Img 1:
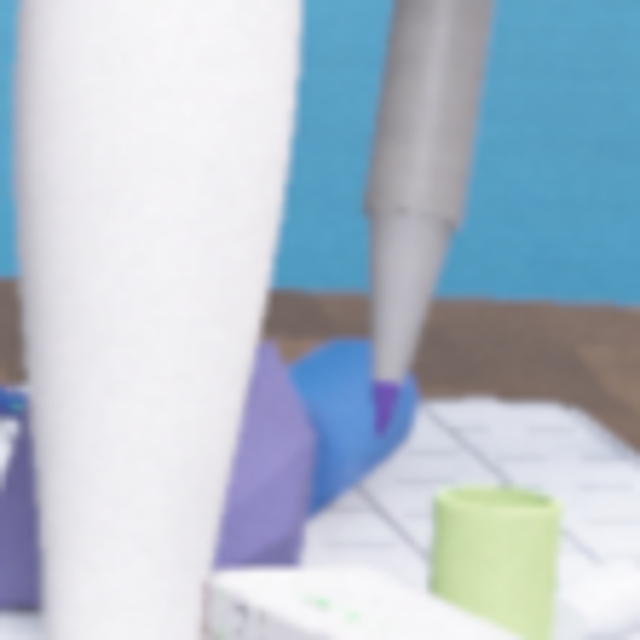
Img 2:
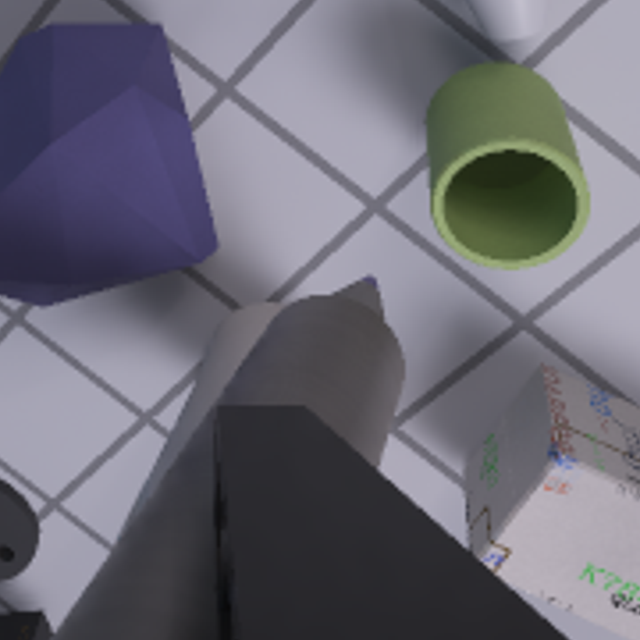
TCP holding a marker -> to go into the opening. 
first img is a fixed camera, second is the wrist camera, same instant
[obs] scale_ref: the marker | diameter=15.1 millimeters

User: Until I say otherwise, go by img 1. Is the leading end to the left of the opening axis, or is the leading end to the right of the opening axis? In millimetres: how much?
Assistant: Left, 18 mm
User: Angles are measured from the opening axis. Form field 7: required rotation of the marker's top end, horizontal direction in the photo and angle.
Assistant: Left, 4°
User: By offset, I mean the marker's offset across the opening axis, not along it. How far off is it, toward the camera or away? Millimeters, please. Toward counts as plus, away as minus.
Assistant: -4 mm
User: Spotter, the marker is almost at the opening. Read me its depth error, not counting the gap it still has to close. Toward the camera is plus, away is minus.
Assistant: -4 mm
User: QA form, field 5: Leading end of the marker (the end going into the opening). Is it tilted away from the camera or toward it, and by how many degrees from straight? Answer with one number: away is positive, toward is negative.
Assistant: -16°
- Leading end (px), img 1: (379, 436)
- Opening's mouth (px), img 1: (499, 497)
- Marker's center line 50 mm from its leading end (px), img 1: (427, 110)
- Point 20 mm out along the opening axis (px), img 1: (509, 364)
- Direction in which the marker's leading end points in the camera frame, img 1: [-0.15, 0.99, -0.06]
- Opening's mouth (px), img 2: (509, 206)
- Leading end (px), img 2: (371, 280)
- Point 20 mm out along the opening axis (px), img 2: (523, 287)
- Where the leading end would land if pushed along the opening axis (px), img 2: (371, 253)
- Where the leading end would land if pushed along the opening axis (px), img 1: (376, 483)
